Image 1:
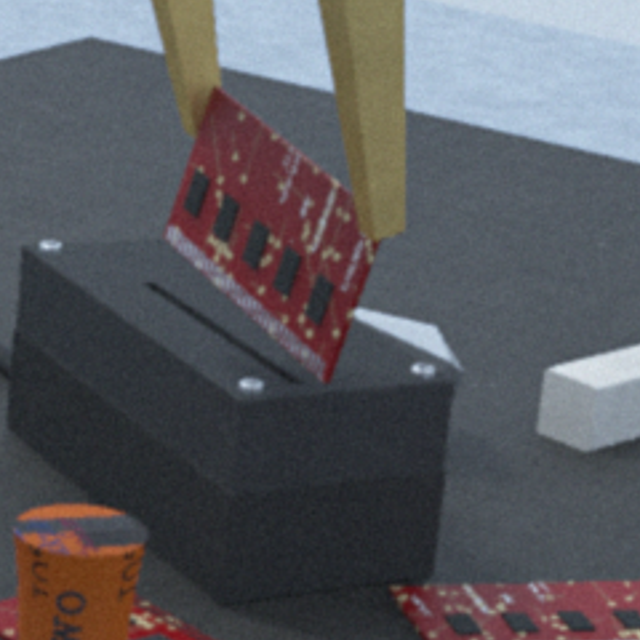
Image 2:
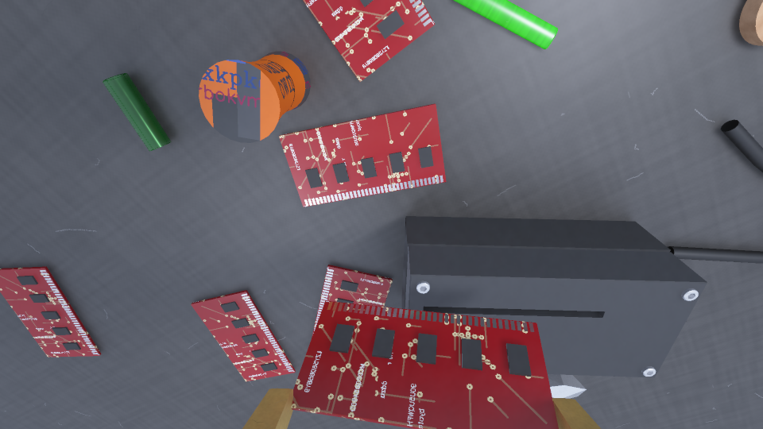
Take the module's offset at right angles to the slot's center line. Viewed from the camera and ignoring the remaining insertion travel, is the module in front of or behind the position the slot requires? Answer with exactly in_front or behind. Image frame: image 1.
in_front

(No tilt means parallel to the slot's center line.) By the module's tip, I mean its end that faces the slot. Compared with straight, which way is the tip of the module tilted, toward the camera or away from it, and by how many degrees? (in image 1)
Away from the camera, 2°

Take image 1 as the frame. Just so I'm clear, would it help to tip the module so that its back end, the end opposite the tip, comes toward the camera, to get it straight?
No

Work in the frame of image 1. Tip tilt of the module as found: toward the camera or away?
As found, the tip is tilted 2° away from the camera.

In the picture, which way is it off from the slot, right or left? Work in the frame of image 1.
right

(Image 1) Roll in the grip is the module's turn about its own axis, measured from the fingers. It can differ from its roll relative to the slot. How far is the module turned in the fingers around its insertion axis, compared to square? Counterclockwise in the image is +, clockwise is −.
3°

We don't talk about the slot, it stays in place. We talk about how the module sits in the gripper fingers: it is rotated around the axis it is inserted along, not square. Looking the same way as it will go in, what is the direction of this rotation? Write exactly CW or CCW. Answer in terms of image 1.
CCW

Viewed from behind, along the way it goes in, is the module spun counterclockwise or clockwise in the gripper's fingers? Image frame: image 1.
counterclockwise

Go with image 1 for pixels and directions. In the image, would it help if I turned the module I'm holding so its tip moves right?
Yes

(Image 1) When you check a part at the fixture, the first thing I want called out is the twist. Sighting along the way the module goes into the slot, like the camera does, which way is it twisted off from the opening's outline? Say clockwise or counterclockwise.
counterclockwise

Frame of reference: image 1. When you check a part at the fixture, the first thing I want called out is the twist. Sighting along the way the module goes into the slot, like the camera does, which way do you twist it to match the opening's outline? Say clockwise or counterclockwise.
clockwise

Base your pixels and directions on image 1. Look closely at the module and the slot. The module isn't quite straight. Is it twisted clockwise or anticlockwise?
anticlockwise
